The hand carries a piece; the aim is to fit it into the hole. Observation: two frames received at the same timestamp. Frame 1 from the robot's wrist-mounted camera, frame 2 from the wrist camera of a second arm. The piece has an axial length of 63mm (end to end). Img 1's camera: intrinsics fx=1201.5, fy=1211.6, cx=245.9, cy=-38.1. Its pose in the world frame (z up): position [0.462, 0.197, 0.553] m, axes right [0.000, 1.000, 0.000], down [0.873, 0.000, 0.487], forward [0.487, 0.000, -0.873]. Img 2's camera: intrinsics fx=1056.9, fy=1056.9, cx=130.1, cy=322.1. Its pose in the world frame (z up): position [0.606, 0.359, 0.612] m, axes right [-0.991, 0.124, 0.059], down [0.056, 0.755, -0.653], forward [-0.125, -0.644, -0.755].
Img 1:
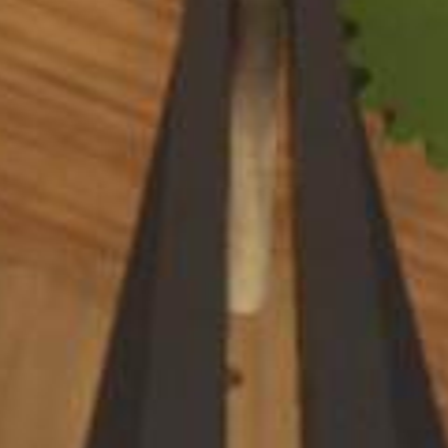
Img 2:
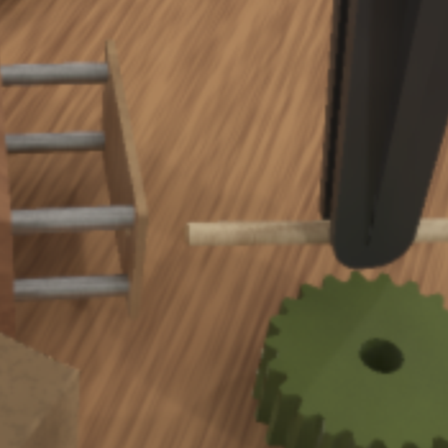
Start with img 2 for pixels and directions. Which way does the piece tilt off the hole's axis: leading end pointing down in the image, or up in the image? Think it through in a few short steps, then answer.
Leading end at (184, 234)
50 mm back along its center line: (405, 231)
If it were straight, that would be at (403, 224)
The difference has a component of 6.9 px down in the image
At about 4.47 px/mm, that's 6.9 / 4.47 = 1.5 mm
Its back end leans asin(1.5 / 50) = 2° that way, so its leading end points up in the image
Answer: up
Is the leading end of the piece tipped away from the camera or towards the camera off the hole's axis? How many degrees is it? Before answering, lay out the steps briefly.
Leading end at (184, 234)
50 mm back along its center line: (405, 231)
If it were straight, that would be at (403, 224)
The difference has a component of 2.2 px towards the camera
At about 1.72 px/mm, that's 2.2 / 1.72 = 1.3 mm
Its back end leans asin(1.3 / 50) = 1° that way, so its leading end points away from the camera
Answer: away, 1°
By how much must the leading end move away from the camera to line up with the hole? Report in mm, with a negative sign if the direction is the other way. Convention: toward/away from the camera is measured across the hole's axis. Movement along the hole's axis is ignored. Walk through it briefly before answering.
Img 2: leading end at (184, 234), hole at (136, 225)
Img 1: leading end at (243, 300), hole at (223, 372)
Let g be the gap along the axis, d the offset away from img 2's camera, and s the offset downward in img 2
s ≈ 2.5 mm
In img 2 it looks 10.4 mm out along the axis: 0.99 g - 0.14 d = 10.4
In img 1 it looks 2.4 mm across the axis (right is positive): -0.69 d + 0.72 s = 2.4
Solving: g = 10.4 mm, d = -0.9 mm
Answer: 0.9
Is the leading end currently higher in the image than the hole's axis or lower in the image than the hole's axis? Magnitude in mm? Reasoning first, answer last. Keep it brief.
Leading end at (184, 234), hole at (136, 225)
Gap along the axis ≈ 10.3 mm
Pushed straight in, it lands at (137, 236)
Its miss has a component of 11.6 px down in the image
Scale that way ≈ 4.6 px/mm
Offset = 11.6 / 4.6 = 2.5 mm
Answer: lower, 2.5 mm
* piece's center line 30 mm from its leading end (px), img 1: (254, 85)
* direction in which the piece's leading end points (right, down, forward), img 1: [-0.04, 0.87, 0.48]
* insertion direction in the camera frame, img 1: [0.00, 0.87, 0.49]
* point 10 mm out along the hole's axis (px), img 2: (181, 222)
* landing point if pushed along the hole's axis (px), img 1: (243, 364)
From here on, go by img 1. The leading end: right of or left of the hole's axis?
right
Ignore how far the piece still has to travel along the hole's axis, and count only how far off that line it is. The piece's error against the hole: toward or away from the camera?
Away
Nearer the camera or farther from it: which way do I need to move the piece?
Nearer the camera.
